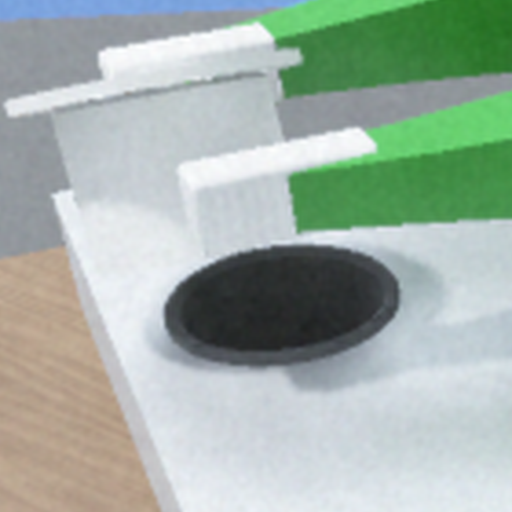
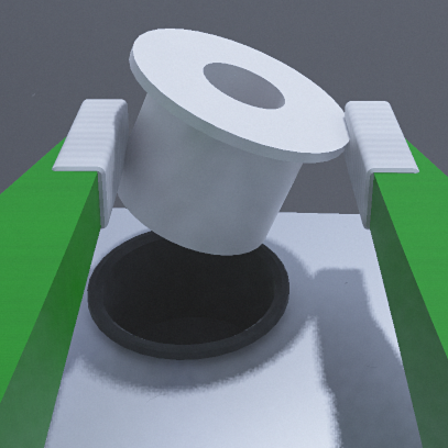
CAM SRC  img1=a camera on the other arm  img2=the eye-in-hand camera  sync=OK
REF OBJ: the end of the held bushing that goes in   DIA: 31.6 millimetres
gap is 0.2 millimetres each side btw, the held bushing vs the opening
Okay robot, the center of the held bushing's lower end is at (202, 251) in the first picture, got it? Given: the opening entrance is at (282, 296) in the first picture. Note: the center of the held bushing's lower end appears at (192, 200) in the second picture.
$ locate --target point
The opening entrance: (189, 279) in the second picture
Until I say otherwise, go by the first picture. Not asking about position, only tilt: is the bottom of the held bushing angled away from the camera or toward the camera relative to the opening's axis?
toward
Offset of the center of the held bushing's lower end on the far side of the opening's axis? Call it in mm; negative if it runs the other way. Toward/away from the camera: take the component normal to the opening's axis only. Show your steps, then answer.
The first picture: bottom at (202, 251), opening at (282, 296)
The second picture: bottom at (192, 200), opening at (189, 279)
Let g be the gap along the axis, d the offset away from the first picture's camera, and s the offset to the right in the first picture
s ≈ -10.6 mm
In the first picture it looks 8.2 mm out along the axis: 0.89 g + 0.46 d + 0.01 s = 8.2
In the second picture it looks 1.0 mm across the axis (right is positive): 0.96 d - 0.27 s = 1.0
Solving: g = 10.3 mm, d = -1.9 mm
Answer: -1.9
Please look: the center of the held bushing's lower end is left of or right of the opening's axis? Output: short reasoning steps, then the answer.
Bottom at (202, 251), opening at (282, 296)
Gap along the axis ≈ 10.4 mm
Pushed straight in, it lands at (214, 311)
Its miss has a component of 69.1 px left
Scale that way ≈ 6.51 px/mm
Offset = 69.1 / 6.51 = 10.6 mm
Answer: left
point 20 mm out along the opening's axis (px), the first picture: (261, 178)
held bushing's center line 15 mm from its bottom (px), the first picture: (175, 151)
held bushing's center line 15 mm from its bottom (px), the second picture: (221, 135)
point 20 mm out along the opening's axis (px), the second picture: (187, 184)
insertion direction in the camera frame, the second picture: [-0.01, 0.94, 0.35]
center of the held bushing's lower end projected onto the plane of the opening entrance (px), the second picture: (193, 245)
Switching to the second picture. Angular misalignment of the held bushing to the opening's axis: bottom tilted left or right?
left
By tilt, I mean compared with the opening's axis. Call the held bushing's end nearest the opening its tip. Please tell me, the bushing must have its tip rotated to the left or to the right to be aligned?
To the right.
